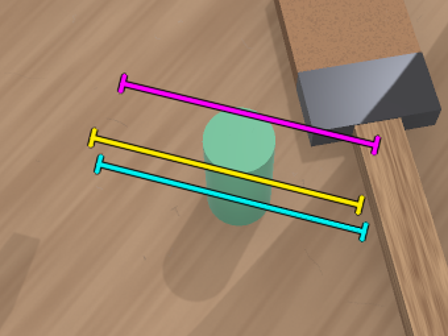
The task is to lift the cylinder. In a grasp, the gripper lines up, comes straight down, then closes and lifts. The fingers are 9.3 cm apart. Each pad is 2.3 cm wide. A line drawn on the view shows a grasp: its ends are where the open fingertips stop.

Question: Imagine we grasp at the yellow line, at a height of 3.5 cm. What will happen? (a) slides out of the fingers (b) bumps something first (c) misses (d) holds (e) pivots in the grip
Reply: d
